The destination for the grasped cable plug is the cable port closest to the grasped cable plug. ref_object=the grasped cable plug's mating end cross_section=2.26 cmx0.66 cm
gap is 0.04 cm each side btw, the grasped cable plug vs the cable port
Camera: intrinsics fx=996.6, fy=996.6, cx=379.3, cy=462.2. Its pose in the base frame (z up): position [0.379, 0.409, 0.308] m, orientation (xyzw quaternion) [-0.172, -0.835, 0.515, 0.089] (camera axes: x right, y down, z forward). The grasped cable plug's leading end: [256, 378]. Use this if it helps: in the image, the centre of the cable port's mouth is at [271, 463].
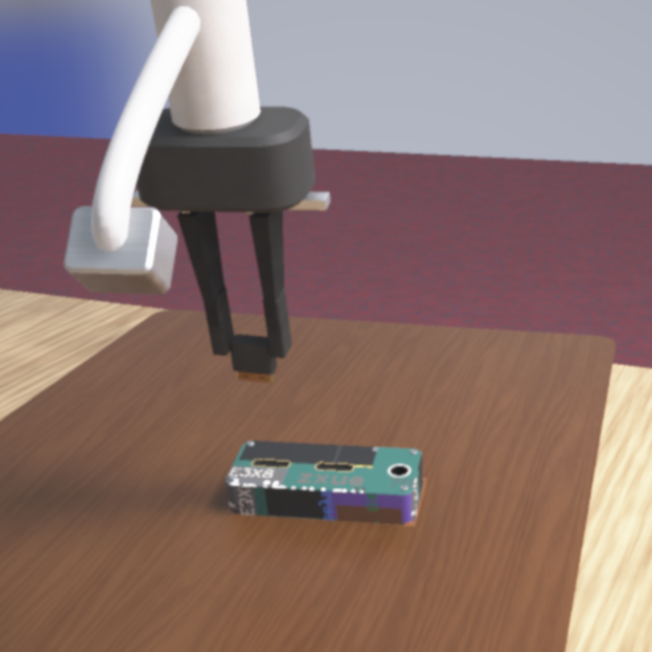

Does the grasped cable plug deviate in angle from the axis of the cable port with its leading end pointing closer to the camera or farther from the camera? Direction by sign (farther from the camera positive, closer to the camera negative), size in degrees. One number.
9
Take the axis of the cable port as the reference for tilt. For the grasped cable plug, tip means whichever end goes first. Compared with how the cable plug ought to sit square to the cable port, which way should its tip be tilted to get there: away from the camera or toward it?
Toward it
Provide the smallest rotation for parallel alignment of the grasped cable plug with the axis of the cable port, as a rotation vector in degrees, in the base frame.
[9, -1, 0]
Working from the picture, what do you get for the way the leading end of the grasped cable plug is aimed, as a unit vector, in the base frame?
[-0.09, -0.26, -0.96]
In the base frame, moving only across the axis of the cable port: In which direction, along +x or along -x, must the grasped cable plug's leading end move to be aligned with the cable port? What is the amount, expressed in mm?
2 mm -x
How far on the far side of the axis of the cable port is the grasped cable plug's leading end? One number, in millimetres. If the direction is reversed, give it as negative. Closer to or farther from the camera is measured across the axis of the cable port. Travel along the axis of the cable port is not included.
1
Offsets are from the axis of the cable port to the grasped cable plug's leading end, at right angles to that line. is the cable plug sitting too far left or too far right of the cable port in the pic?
too far left
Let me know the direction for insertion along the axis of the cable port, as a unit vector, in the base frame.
[-0.06, -0.10, -0.99]
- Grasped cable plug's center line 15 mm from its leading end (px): [253, 358]
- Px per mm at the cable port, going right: 1.6
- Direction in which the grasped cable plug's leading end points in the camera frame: [0.01, 0.73, 0.68]
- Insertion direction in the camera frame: [0.05, 0.83, 0.56]
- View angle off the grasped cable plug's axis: 53 deg
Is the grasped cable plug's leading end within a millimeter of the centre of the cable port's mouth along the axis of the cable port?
No
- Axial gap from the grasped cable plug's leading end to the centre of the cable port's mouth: 61 mm
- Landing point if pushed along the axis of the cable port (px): [267, 463]
